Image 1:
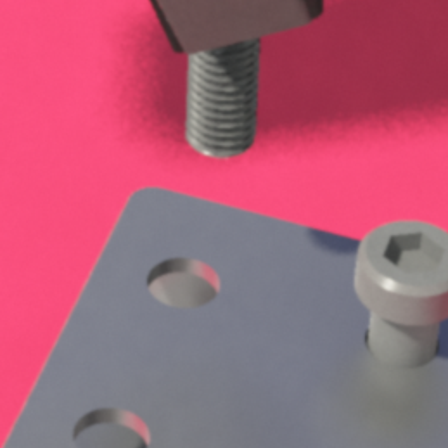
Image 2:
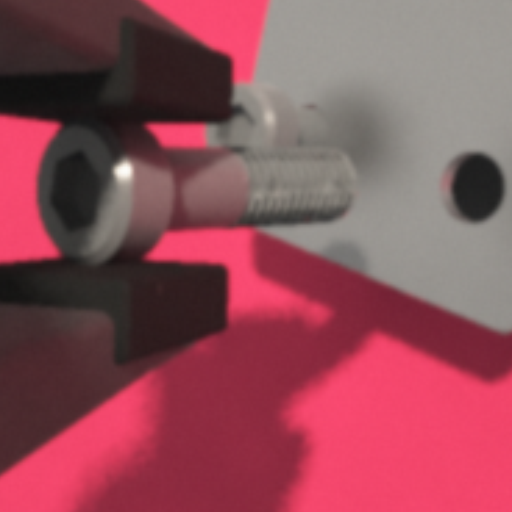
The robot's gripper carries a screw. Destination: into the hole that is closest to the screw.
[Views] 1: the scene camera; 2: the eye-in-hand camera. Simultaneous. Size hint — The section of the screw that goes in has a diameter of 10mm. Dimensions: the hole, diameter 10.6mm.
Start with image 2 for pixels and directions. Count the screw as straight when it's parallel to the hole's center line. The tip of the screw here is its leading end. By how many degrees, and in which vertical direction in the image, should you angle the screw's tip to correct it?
2° down
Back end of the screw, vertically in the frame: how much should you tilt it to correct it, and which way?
2°, up
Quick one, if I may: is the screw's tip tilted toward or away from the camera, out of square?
Away
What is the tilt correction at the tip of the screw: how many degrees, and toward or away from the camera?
2° toward the camera
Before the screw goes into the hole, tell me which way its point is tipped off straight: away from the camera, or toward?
Away
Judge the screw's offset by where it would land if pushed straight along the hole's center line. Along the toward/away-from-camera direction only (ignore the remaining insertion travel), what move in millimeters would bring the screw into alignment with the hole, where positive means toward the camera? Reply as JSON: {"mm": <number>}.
{"mm": 3.7}
